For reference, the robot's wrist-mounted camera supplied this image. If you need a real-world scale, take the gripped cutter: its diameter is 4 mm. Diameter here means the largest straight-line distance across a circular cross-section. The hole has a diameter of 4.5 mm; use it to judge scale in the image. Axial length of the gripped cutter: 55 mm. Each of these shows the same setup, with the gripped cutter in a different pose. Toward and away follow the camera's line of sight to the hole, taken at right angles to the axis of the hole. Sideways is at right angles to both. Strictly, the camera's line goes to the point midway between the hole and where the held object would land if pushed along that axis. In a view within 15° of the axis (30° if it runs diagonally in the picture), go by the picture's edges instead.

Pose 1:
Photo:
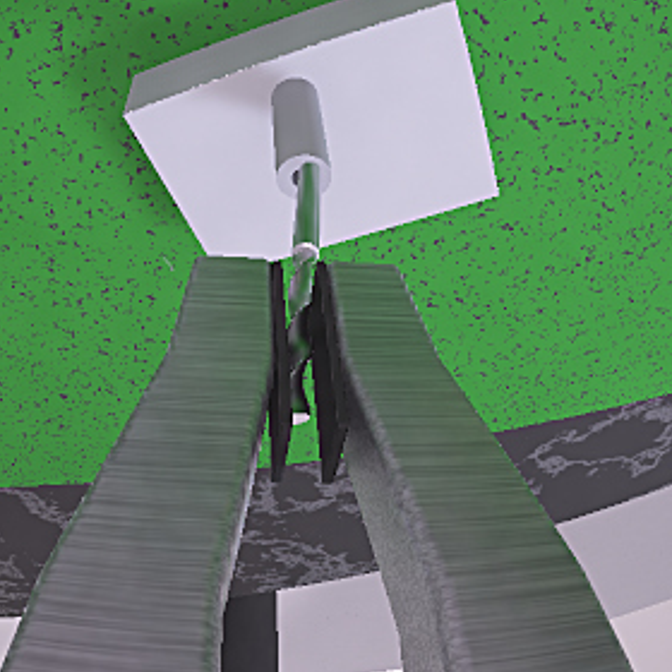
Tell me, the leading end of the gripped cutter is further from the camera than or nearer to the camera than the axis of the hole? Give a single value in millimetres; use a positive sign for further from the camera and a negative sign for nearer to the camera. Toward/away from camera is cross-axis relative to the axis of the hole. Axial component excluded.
-3.8
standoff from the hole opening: 3.2 mm

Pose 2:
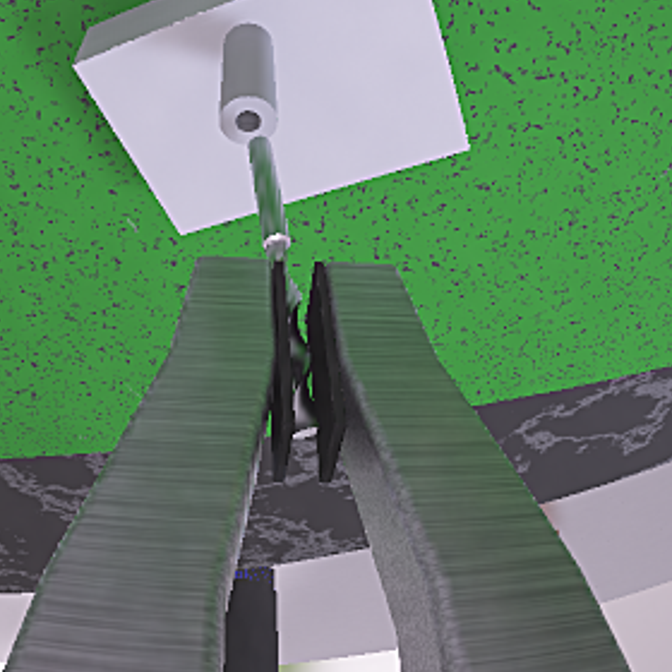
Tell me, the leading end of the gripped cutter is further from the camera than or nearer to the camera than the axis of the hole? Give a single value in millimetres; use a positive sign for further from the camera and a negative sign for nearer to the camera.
2.2
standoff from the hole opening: 3.7 mm

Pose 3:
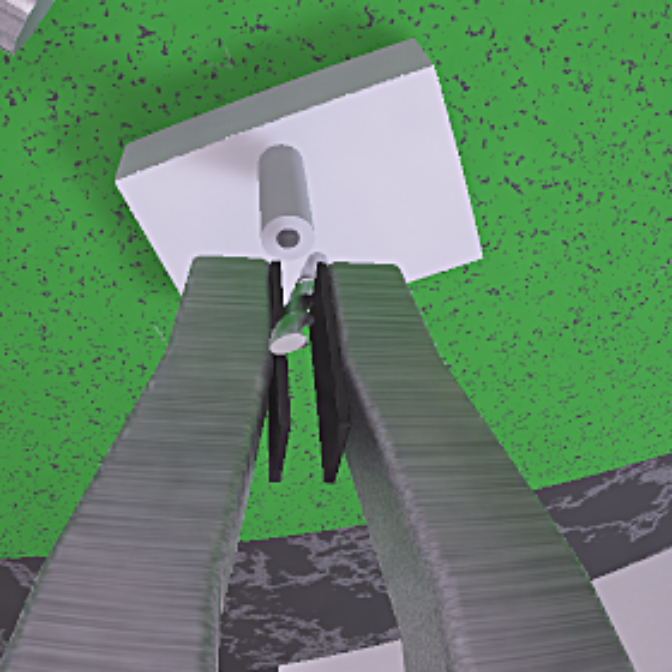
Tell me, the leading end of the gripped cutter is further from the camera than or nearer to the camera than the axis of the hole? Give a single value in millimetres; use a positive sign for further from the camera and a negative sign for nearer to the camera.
2.3
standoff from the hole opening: 5.5 mm

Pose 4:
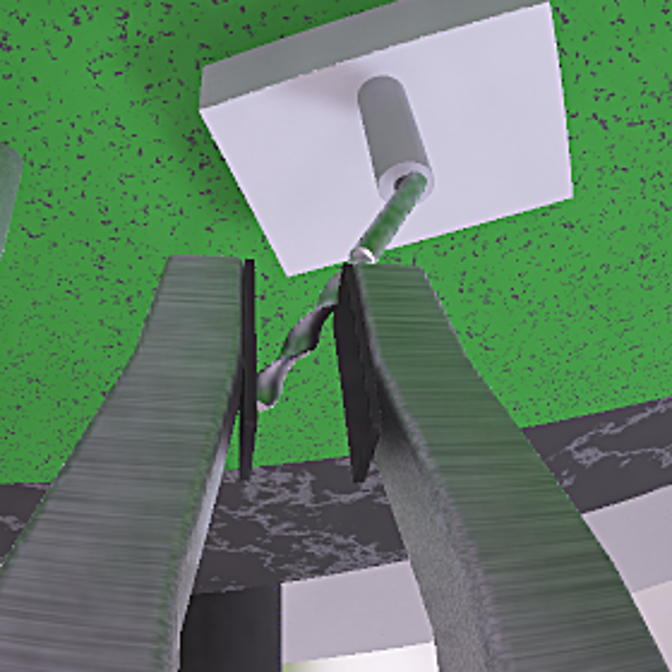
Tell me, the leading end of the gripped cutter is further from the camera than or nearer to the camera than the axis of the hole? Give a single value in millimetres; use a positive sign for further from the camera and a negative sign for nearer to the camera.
-1.2
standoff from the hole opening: 1.0 mm

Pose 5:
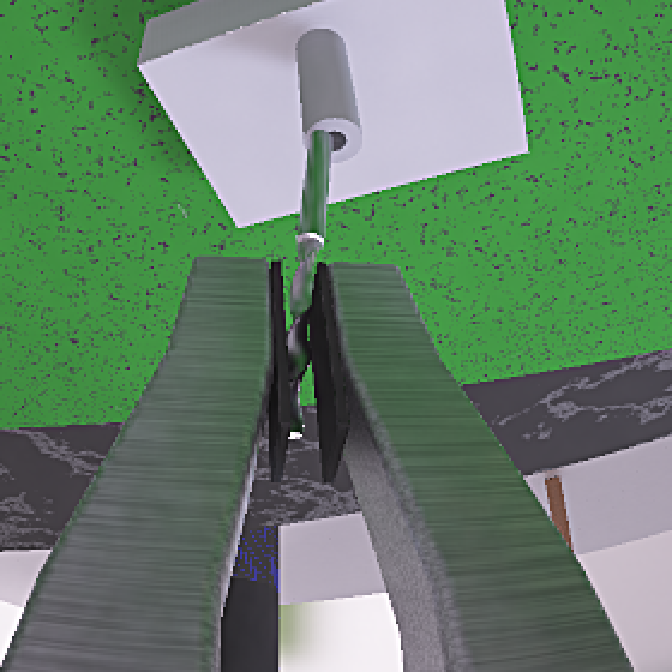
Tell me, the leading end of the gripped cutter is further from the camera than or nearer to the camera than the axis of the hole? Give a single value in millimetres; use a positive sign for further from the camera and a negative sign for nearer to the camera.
-1.5
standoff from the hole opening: 0.4 mm

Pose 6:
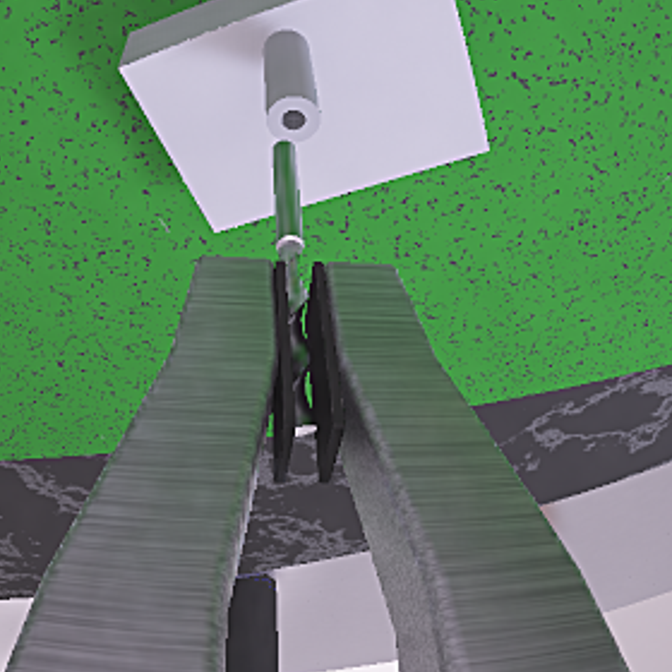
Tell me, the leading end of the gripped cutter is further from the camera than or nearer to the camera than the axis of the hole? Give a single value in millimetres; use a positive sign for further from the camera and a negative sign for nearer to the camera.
-1.5
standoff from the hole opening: 11.1 mm

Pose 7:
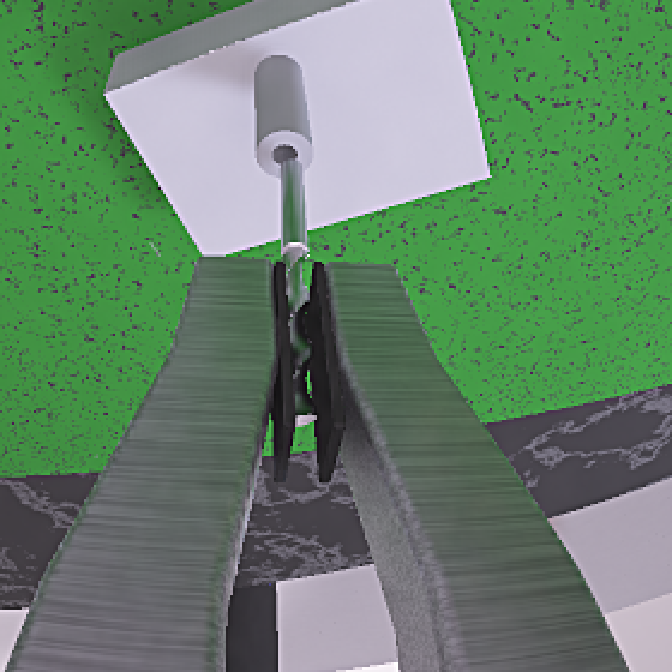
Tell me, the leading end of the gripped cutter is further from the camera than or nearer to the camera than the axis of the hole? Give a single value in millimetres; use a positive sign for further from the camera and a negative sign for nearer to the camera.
1.2
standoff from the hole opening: 2.4 mm
